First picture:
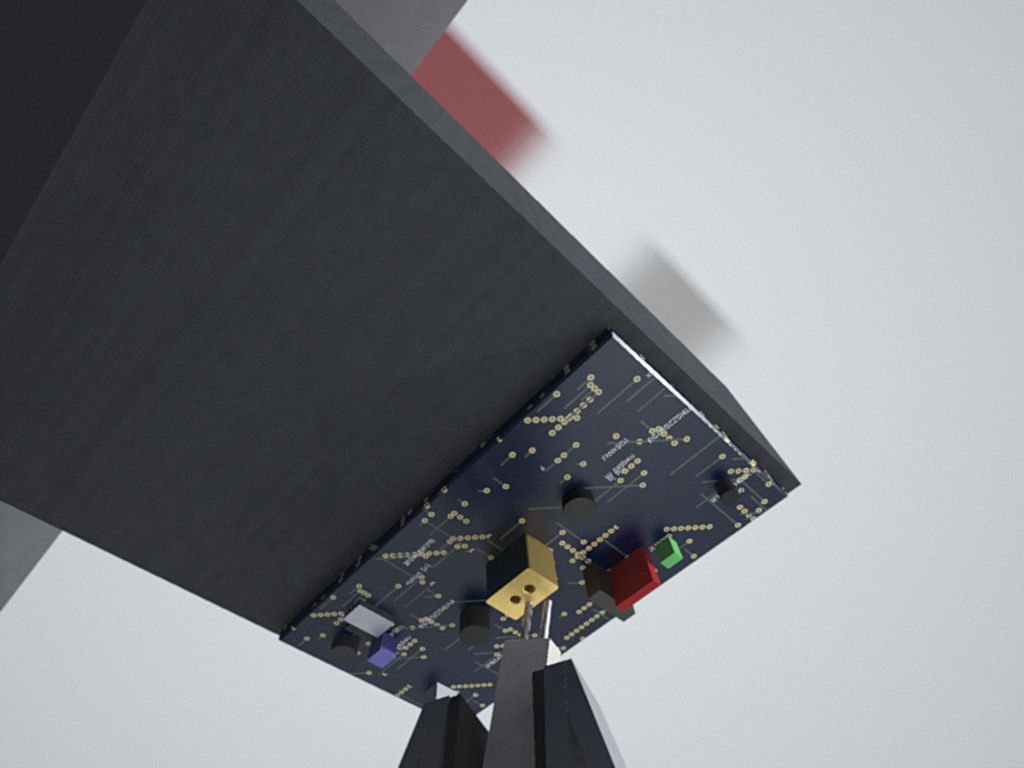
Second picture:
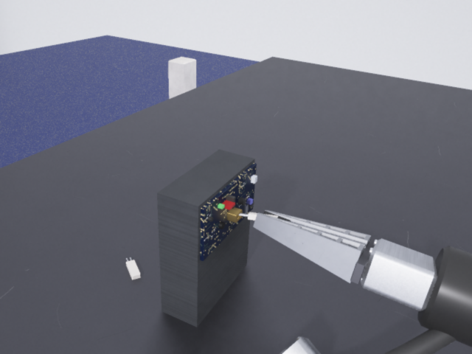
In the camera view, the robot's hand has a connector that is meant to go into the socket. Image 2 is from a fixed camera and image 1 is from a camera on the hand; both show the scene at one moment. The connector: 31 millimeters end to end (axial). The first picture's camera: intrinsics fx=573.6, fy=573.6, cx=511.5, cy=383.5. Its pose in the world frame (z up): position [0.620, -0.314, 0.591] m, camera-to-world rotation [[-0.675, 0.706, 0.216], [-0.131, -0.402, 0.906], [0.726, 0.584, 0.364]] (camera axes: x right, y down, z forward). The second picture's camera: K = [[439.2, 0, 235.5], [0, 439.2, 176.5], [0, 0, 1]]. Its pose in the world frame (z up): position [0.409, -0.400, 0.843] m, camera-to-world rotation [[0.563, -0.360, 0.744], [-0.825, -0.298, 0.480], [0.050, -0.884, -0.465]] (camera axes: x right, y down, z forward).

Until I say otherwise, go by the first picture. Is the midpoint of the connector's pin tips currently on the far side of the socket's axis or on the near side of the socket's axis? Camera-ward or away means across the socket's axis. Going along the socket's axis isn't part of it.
far side
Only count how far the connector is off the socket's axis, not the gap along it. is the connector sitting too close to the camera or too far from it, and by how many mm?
too far from the camera, 1.3 mm
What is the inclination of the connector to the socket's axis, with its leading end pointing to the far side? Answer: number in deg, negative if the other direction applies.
-12.1
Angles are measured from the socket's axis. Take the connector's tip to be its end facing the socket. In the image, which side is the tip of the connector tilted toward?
Right
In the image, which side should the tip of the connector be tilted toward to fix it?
Left
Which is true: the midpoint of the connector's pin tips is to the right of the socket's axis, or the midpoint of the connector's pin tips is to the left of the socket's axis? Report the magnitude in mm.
right, 2.7 mm
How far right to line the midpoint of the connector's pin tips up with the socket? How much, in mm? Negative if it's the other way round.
-2.7
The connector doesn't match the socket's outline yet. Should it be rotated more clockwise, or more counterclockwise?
It should be rotated more counterclockwise.
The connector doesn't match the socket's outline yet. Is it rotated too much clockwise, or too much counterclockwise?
It's rotated too much clockwise.
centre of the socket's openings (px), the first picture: x=522, y=594
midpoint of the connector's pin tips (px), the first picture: x=538, y=602
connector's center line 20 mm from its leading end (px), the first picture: x=520, y=731
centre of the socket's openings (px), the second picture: x=239, y=216
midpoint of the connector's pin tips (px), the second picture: x=239, y=214
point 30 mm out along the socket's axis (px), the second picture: x=273, y=227
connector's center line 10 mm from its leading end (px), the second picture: x=251, y=216
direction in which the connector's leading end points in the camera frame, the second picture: [-0.98, -0.12, 0.13]
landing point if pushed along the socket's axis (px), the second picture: x=238, y=214
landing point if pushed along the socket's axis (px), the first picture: x=538, y=598
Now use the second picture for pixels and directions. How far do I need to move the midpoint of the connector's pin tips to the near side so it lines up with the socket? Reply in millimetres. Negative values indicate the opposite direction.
-2.5
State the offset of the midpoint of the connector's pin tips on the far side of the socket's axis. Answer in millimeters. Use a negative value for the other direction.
-2.5
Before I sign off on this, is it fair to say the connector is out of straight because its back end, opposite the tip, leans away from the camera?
Yes
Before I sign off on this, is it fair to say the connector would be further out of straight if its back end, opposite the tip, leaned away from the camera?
Yes
